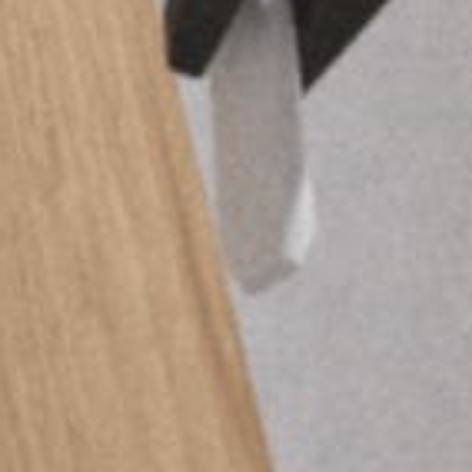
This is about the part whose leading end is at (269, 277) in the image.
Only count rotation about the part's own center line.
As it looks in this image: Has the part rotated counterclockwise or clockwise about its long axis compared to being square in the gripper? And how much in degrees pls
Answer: 24° clockwise
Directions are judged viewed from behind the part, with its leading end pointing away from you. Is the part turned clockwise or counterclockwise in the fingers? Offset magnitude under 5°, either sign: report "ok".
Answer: Counterclockwise
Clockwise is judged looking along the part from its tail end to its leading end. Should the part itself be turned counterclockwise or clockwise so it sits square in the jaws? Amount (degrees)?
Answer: 24° clockwise
